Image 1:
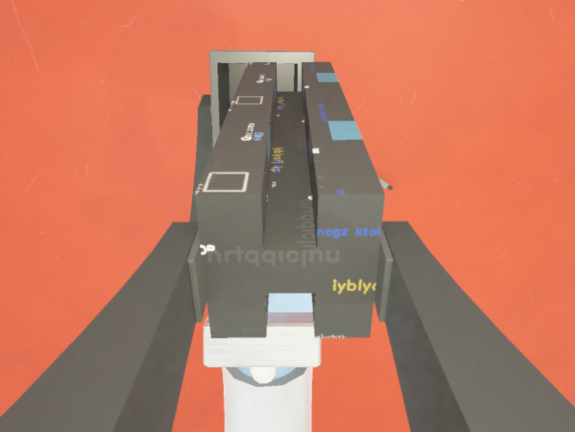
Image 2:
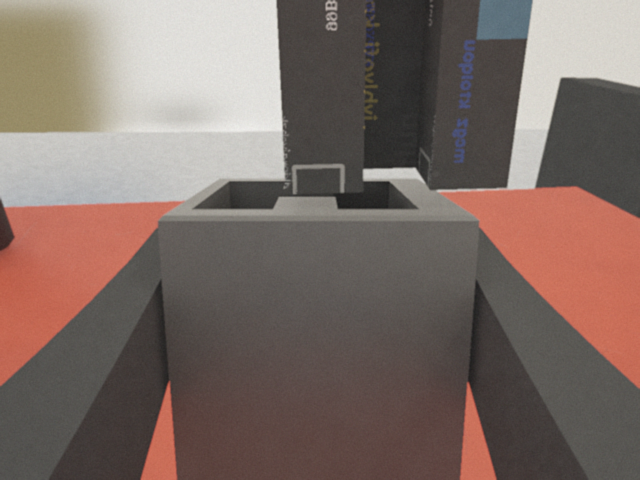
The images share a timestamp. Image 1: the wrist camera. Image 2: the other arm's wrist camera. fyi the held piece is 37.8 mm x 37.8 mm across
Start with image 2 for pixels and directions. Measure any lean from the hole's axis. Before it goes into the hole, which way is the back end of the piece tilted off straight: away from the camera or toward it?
The back end is tilted 11° toward the camera.
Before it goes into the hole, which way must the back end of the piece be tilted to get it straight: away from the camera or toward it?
The back end must be tilted 11° away from the camera.
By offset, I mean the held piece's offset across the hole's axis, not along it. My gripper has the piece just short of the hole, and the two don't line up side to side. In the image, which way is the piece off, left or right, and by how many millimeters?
Right, 15 mm
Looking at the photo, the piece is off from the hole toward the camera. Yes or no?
No
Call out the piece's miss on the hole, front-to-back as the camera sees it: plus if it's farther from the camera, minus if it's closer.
+2 mm
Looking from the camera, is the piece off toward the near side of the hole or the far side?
Far side
